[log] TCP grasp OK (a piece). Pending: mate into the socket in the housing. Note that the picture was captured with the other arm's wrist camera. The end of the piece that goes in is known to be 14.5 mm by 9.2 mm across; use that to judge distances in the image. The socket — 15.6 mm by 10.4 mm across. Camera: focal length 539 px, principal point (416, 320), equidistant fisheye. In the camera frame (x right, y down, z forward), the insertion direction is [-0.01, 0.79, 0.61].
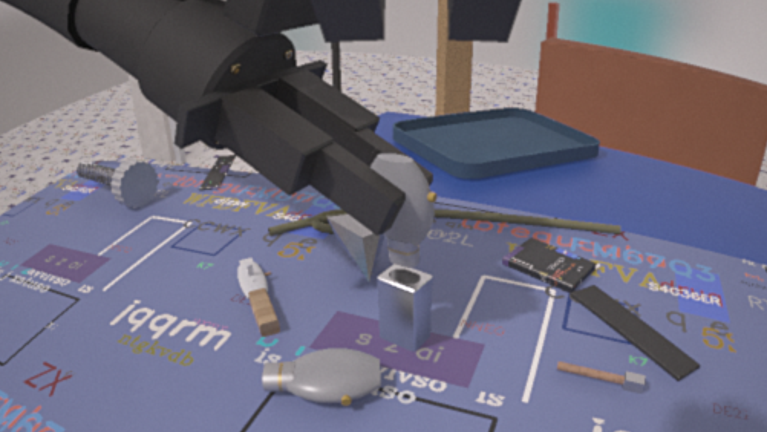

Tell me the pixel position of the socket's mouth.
(404, 276)

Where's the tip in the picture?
(404, 260)

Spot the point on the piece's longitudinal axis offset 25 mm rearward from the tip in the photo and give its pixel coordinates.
(400, 213)

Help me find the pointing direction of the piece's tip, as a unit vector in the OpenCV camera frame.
[0.06, 0.73, 0.68]

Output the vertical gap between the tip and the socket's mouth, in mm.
6.8

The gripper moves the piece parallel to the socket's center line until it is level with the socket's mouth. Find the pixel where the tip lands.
(404, 273)

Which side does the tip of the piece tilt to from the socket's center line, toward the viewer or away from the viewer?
Away

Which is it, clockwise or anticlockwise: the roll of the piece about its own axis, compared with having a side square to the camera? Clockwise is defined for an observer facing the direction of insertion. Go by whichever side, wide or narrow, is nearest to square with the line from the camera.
Clockwise

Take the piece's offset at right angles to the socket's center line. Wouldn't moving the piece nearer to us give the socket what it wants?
Yes

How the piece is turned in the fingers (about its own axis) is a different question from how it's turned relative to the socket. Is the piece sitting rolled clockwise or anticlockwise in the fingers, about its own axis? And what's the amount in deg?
0°

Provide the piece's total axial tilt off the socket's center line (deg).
7
